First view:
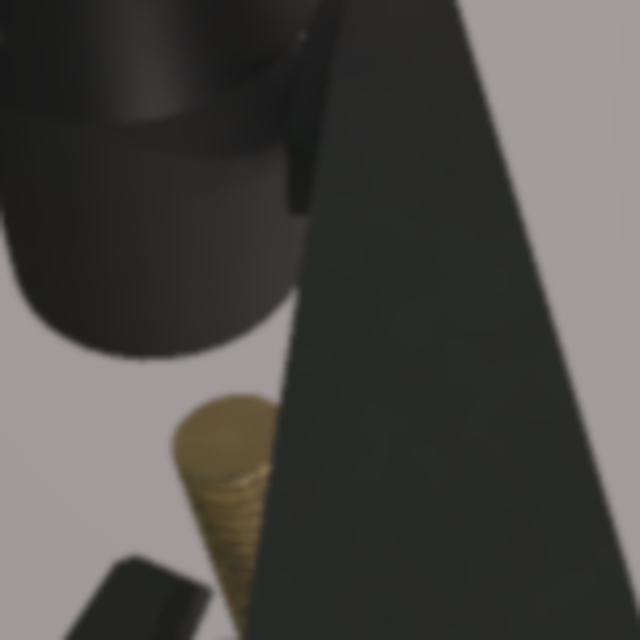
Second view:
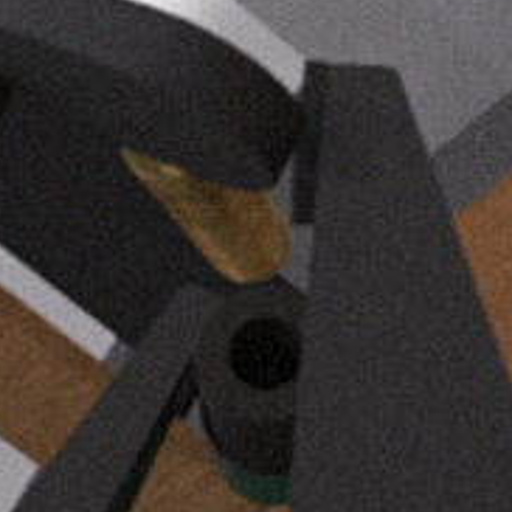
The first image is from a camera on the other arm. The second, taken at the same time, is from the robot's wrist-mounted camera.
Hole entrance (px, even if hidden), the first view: (160, 242)
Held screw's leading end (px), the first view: (229, 435)
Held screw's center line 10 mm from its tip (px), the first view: (256, 518)
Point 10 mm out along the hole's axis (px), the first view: (175, 334)
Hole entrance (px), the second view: (266, 352)
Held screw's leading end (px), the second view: (252, 244)
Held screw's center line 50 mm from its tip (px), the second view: (93, 33)
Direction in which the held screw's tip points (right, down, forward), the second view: [0.21, 0.43, 0.88]
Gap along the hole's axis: 27.1 mm
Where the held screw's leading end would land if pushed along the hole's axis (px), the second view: (262, 327)
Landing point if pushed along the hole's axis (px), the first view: (199, 207)
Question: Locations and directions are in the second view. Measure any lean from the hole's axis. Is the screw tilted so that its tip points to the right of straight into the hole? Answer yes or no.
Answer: yes
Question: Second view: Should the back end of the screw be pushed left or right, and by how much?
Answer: Right, 13°
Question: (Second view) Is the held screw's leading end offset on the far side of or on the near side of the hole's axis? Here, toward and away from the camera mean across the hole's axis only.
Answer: Far side
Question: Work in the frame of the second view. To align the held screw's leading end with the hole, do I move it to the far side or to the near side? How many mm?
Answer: Near side, 3.8 mm
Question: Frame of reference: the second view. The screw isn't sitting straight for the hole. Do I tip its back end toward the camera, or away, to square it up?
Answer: Away
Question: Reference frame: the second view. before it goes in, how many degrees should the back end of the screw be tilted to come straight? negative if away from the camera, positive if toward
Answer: -2°
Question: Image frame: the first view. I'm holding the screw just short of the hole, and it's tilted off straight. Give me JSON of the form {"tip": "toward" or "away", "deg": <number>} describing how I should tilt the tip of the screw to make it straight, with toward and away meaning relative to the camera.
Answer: {"tip": "toward", "deg": 11}
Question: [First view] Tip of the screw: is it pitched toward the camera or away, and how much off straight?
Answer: Away, 11°
